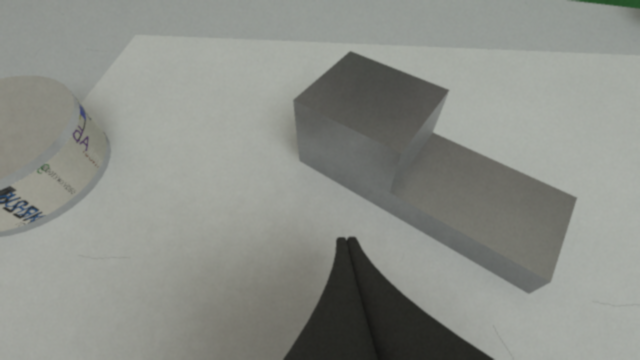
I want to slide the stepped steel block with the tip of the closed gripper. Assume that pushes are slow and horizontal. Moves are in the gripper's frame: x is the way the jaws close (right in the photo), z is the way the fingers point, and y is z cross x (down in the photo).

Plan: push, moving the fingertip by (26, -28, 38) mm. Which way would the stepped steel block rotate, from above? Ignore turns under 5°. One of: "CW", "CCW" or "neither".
neither

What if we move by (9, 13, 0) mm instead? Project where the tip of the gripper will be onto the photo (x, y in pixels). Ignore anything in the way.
(369, 280)

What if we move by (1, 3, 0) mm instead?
(350, 256)
